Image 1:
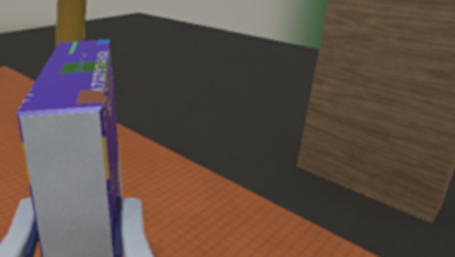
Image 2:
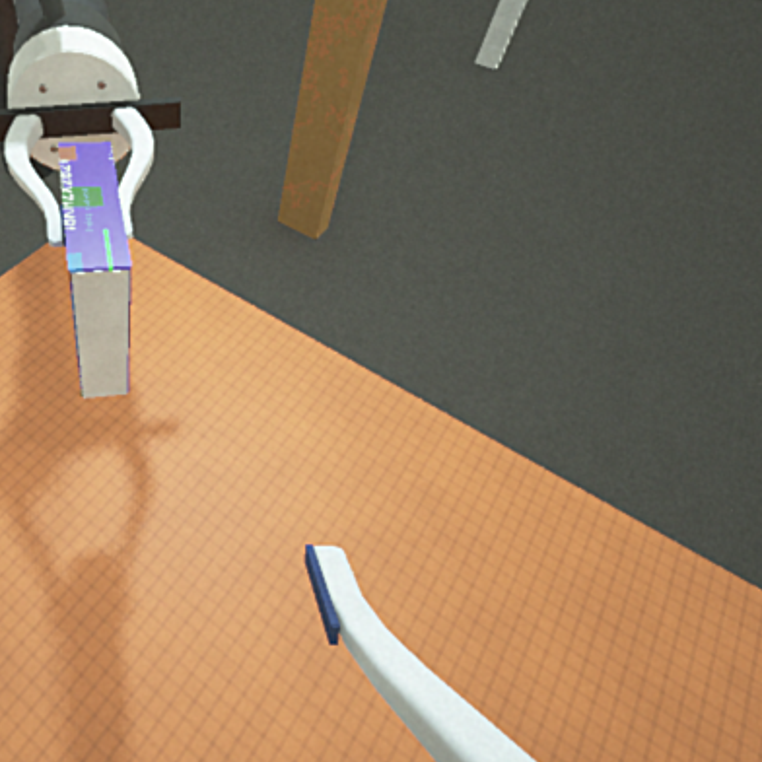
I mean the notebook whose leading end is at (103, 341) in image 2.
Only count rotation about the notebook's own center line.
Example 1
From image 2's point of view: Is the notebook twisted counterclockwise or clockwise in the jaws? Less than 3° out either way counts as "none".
Clockwise
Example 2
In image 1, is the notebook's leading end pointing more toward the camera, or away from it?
Away
